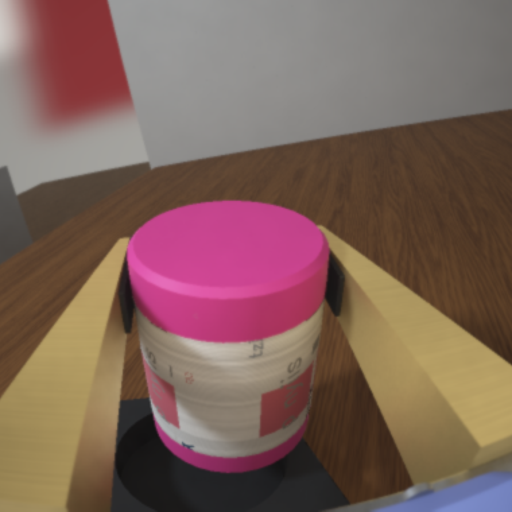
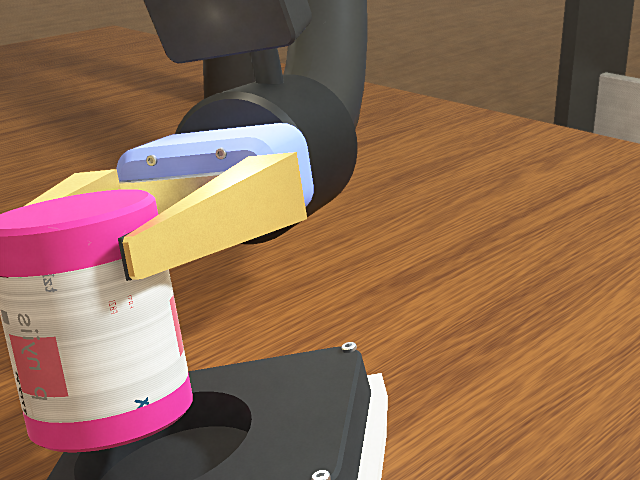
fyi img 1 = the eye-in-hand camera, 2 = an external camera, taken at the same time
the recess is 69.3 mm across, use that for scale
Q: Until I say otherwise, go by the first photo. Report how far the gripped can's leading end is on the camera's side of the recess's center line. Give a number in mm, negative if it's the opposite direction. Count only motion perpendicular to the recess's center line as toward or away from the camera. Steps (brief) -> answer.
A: The first photo: leading end at (231, 413), recess at (201, 454)
The second photo: leading end at (112, 418), recess at (163, 441)
Let g be the gap along the axis, d the offset away from the first photo's camera, and s the offset to the right in the first photo
s ≈ 12.0 mm
In the first photo it looks 16.5 mm out along the axis: 0.7 g + 0.71 d - 0.03 s = 16.5
In the second photo it looks 14.8 mm out along the axis: 0.88 g - 0.35 d + 0.32 s = 14.8
Solving: g = 15.7 mm, d = 8.2 mm
Answer: -8.2
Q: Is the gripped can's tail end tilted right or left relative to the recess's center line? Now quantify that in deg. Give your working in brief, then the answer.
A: Leading end at (231, 413)
50 mm back along its center line: (229, 316)
If it were straight, that would be at (234, 303)
The difference has a component of 5.5 px left
At about 2.94 px/mm, that's 5.5 / 2.94 = 1.9 mm
Its tail end leans asin(1.9 / 50) = 2° that way, so its leading end points right
Answer: Left, 2°
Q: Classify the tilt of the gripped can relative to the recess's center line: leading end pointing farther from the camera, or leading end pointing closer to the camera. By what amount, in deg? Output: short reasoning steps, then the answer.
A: If it were straight, the gripped can would be seen about 50° from end-on
It's seen about 40° from end-on
Its tail end leans 50 - 40 = 10° closer to the camera, so its leading end points farther from the camera
Answer: Farther, 10°
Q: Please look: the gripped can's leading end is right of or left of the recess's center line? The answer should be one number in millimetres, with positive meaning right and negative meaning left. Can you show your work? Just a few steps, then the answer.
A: Leading end at (231, 413), recess at (201, 454)
Gap along the axis ≈ 15.8 mm
Pushed straight in, it lands at (230, 440)
Its miss has a component of 29.3 px right
Scale that way ≈ 2.46 px/mm
Offset = 29.3 / 2.46 = 11.9 mm
Answer: 11.9
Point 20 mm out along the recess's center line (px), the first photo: (200, 418)
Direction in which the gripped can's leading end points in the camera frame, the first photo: [0.02, 0.94, 0.33]
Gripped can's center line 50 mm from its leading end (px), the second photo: (85, 289)
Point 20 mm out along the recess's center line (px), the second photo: (146, 396)
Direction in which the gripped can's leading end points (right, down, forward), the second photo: [0.15, 0.96, 0.22]
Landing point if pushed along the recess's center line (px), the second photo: (125, 453)
